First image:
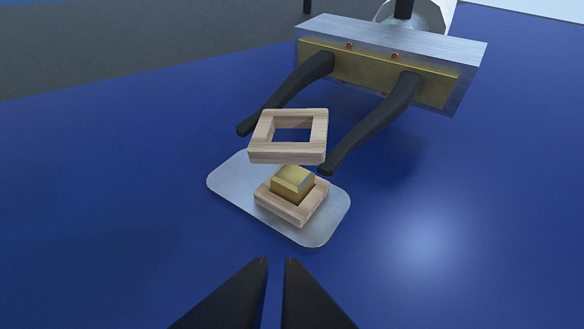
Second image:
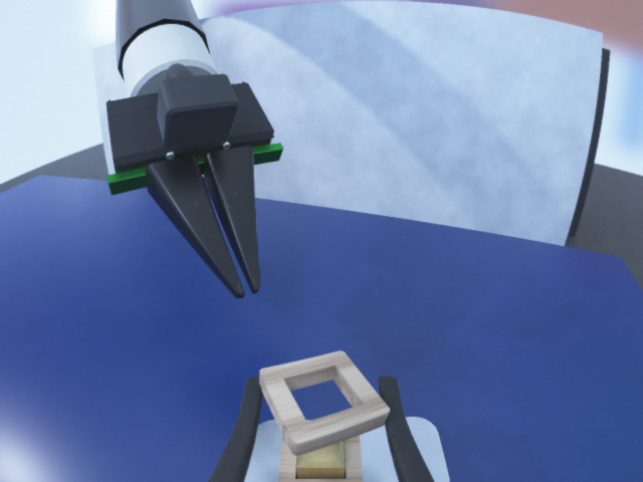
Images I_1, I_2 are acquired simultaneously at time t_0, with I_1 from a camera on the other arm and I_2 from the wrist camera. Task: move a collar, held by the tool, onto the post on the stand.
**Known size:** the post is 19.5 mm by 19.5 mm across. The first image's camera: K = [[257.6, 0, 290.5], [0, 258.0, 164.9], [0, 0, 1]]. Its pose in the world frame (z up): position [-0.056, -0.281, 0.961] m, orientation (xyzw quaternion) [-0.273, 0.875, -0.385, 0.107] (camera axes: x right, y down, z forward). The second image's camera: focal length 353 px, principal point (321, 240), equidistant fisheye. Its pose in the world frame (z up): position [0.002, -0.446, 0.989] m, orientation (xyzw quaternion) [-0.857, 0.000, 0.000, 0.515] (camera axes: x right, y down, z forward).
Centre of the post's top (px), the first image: (293, 173)
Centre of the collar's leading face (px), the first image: (291, 140)
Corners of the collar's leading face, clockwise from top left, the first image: (265, 120), (328, 120), (324, 166), (249, 164)
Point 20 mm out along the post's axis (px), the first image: (294, 147)
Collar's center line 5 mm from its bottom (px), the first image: (290, 133)
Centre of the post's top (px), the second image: (320, 445)
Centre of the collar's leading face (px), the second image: (320, 405)
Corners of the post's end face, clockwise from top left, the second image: (302, 430), (339, 430), (340, 461), (301, 461)
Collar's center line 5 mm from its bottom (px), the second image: (321, 396)
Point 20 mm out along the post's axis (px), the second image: (320, 420)
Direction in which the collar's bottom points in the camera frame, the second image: [-0.10, 0.92, 0.39]
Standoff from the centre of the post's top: 26 mm
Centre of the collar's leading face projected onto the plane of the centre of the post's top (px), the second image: (320, 439)
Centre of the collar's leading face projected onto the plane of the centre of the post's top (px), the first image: (290, 176)

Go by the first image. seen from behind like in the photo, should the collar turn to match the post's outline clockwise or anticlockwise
clockwise

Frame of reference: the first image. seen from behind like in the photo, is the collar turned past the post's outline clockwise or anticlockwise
anticlockwise

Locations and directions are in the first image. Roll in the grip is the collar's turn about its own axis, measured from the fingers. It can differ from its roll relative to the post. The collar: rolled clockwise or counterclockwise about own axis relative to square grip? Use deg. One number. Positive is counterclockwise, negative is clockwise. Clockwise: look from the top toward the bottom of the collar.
26

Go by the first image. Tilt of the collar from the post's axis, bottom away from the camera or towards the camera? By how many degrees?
Away, 1°

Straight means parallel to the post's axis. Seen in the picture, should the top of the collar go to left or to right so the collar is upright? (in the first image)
right

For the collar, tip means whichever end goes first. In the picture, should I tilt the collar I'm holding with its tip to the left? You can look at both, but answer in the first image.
Yes

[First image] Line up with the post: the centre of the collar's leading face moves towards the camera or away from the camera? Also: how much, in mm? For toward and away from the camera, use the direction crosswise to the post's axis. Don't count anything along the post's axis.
Away, 3 mm

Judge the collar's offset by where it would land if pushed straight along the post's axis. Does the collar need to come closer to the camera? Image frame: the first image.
No.

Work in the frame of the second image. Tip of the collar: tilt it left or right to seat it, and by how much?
Right by 6°

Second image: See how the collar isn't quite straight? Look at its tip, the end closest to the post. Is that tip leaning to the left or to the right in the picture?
Left

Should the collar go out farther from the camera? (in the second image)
No

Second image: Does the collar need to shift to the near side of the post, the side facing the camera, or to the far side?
near
